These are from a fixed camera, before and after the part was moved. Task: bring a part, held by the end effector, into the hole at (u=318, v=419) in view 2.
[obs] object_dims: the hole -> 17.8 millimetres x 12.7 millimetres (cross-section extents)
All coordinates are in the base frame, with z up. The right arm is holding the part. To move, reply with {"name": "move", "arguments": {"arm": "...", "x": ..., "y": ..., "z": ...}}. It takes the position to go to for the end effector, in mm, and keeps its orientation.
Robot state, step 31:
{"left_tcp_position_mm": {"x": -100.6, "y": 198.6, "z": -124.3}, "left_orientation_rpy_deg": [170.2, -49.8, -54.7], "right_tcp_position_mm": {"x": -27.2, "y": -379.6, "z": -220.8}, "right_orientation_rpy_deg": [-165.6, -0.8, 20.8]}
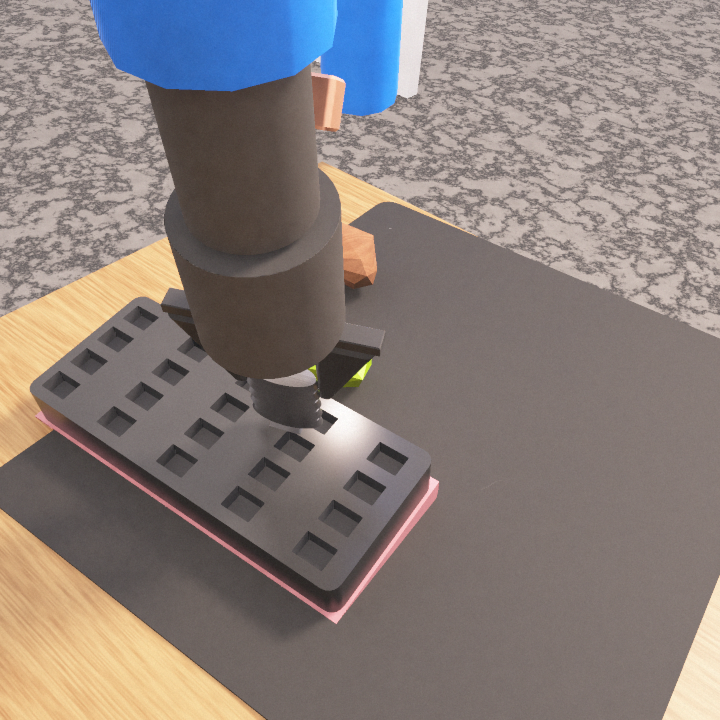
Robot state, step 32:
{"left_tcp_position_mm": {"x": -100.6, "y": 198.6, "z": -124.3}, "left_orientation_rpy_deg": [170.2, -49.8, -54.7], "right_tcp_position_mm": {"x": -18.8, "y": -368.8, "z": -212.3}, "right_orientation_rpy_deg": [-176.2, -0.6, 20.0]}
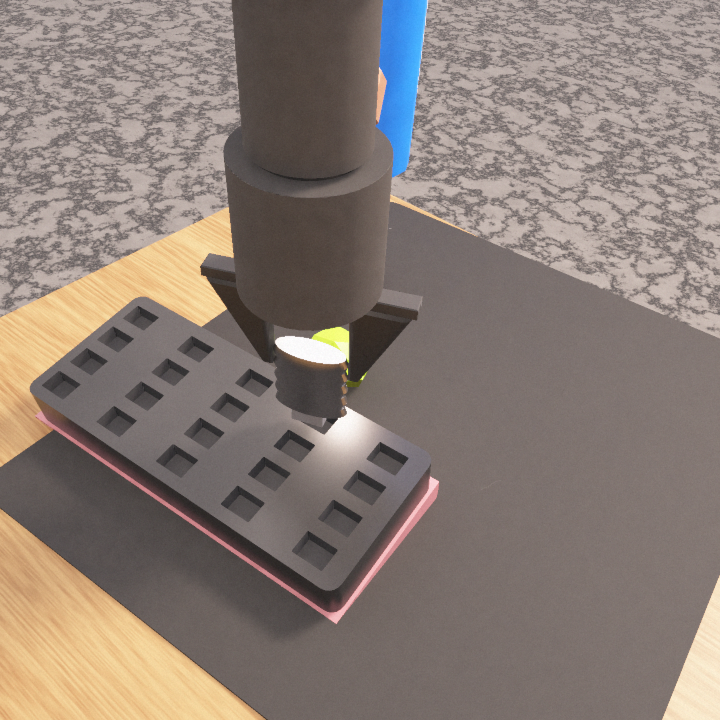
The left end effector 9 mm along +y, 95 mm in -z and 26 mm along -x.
{"name": "move", "arguments": {"arm": "left", "x": -126.6, "y": 207.6, "z": -219.3}}
